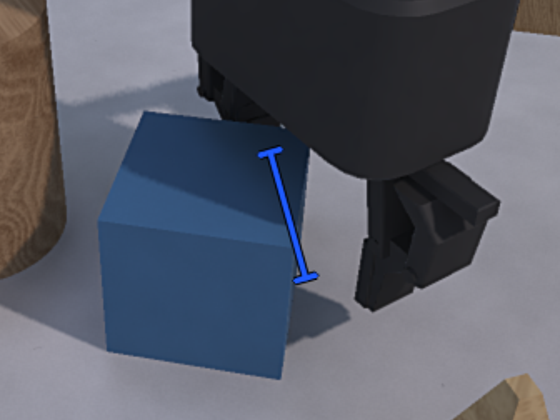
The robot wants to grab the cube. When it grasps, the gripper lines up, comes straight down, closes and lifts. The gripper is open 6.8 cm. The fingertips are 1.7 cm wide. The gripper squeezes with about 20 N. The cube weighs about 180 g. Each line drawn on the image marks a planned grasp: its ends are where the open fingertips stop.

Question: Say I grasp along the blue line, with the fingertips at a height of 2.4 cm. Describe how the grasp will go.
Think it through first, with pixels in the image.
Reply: Open fingertips: (270, 152) and (305, 278)
Way in: a finger hits the cube at (283, 203).
Answer: A finger hits the cube on the way in.
